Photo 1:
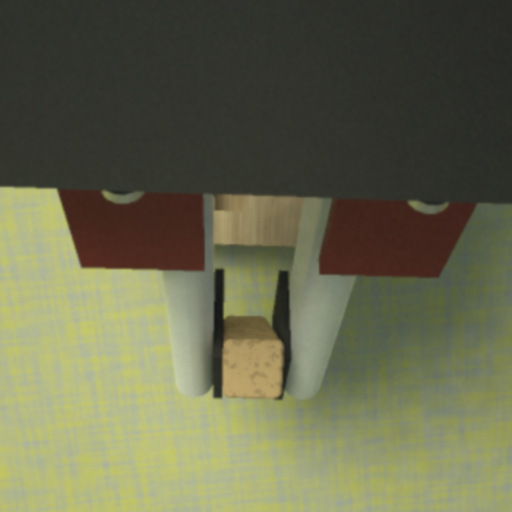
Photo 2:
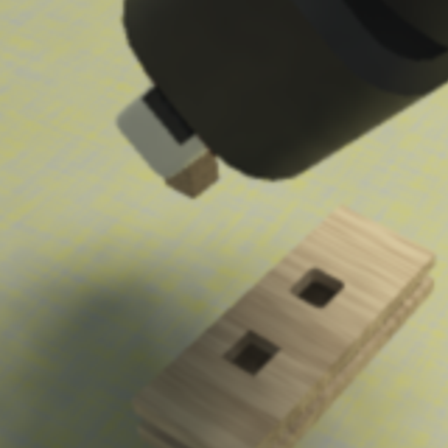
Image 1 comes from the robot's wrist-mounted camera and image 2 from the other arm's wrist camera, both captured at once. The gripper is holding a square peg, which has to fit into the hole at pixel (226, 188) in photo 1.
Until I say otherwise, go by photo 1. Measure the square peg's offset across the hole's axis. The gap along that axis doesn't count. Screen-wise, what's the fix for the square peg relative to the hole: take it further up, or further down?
Take it further up on the screen.

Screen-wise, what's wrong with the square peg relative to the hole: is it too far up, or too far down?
It's too far down on the screen.

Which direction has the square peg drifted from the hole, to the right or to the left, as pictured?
It has drifted to the right.

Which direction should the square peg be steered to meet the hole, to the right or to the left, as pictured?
It should be steered to the left.

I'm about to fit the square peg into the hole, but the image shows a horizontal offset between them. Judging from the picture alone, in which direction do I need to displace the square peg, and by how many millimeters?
Left, 4 mm.
